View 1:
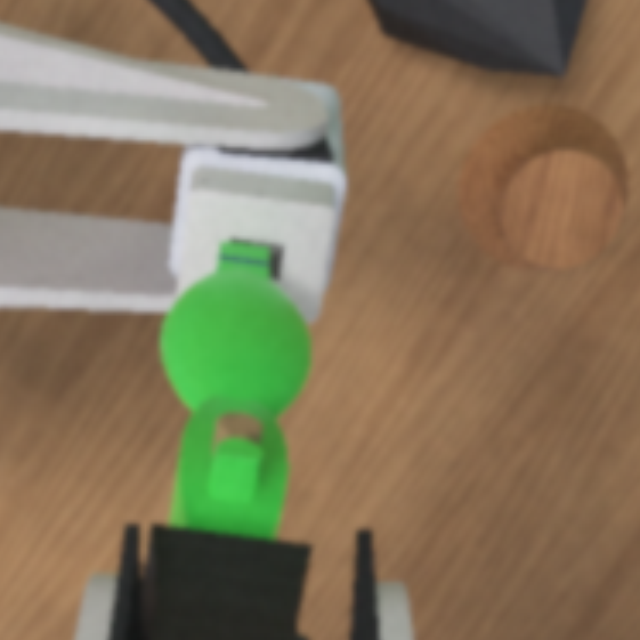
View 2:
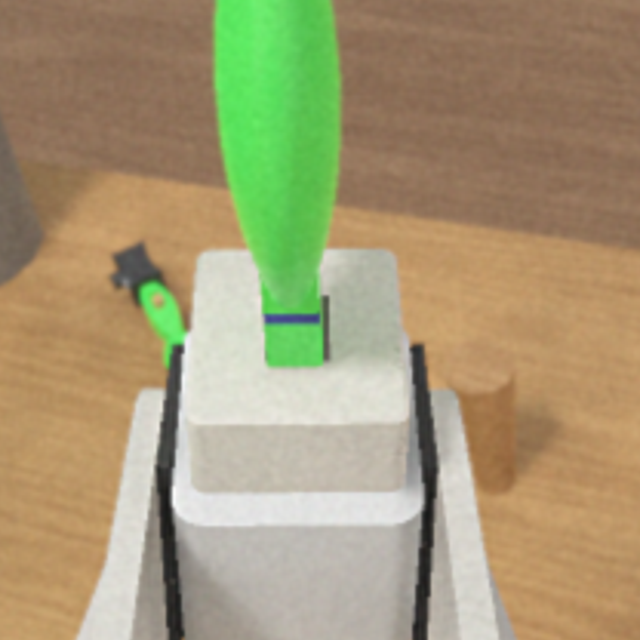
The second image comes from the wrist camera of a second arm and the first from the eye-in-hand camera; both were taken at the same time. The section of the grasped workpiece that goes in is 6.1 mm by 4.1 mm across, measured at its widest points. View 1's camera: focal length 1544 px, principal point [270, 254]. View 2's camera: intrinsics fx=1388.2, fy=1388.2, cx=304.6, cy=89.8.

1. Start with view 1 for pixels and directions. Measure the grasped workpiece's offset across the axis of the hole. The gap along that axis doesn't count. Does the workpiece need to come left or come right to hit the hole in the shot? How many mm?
Right, 2 mm
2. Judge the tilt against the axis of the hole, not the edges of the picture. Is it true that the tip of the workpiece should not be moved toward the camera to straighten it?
No
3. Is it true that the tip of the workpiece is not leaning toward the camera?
Yes
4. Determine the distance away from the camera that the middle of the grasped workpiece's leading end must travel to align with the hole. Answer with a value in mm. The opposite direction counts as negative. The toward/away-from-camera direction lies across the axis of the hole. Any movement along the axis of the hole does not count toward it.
0
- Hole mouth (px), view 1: [255, 259]
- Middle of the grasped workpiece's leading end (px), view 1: [242, 258]
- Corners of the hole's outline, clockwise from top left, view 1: [230, 237], [285, 244], [279, 280], [225, 273]
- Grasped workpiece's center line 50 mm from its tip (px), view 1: [229, 472]
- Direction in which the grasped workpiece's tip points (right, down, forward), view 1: [0.01, -0.40, 0.92]
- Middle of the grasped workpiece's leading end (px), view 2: [295, 338]
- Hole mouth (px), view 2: [297, 327]
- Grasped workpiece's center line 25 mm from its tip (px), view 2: [277, 72]
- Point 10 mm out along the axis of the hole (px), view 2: [296, 231]
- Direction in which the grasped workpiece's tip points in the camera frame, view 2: [0.04, 0.80, 0.59]
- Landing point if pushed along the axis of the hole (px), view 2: [295, 343]
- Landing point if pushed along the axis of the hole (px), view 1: [242, 256]
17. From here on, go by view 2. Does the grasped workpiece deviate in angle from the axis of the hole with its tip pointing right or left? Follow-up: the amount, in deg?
Right, 2°
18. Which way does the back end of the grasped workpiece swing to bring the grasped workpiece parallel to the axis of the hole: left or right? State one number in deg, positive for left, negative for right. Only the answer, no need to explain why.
-2
